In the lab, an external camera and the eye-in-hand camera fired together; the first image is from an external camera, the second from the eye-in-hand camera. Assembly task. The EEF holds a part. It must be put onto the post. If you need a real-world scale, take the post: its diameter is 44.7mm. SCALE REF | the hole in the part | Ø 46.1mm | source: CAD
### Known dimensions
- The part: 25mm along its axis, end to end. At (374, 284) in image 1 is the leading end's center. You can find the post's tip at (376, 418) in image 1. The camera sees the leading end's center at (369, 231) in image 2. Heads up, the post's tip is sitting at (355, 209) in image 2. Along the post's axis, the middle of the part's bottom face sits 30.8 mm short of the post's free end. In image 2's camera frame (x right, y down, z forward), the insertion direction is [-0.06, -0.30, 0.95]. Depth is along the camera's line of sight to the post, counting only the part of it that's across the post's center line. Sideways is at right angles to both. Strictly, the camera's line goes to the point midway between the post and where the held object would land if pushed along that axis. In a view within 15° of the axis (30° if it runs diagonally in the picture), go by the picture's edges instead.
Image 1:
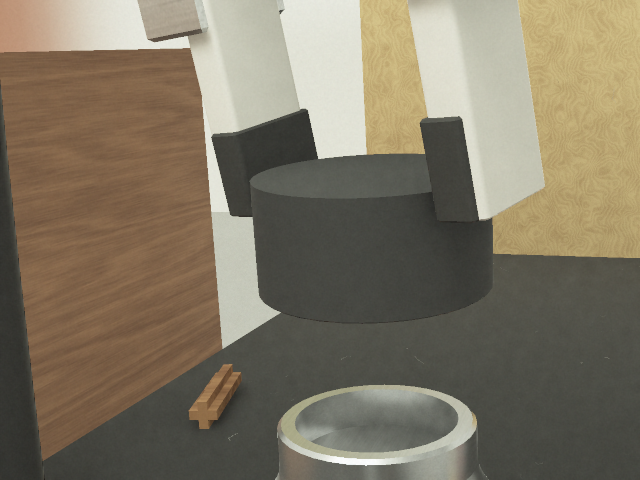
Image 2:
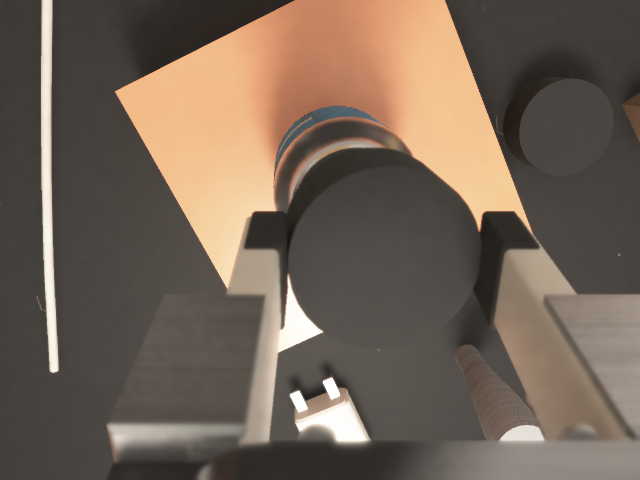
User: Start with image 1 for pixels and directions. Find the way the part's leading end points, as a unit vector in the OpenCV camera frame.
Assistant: [0.06, 0.97, 0.26]
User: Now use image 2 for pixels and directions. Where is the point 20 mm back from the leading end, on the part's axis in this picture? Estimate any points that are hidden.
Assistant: (382, 256)
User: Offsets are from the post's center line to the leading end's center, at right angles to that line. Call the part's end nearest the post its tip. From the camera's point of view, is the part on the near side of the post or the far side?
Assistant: The near side.
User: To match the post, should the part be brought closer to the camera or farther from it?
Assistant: Farther
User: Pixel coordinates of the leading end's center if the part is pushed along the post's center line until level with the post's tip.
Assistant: (357, 206)
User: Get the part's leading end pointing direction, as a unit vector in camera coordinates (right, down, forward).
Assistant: [-0.09, -0.34, 0.94]
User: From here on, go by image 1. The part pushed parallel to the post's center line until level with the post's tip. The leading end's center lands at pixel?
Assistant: (381, 417)
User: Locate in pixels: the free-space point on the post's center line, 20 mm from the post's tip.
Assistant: (372, 332)
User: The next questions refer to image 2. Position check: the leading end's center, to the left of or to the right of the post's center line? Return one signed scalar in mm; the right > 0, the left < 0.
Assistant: 1
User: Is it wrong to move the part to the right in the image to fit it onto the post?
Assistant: Yes
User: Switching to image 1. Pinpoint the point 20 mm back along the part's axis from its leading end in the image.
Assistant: (370, 195)
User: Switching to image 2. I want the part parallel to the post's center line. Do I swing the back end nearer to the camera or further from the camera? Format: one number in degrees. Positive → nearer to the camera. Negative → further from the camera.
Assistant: 3.0
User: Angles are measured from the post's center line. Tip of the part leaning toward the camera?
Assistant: Yes
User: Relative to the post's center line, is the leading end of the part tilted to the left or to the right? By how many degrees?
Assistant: left, 0.8°
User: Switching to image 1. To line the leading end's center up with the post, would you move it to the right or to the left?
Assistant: left
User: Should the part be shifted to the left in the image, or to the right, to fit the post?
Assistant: It should be shifted to the left.
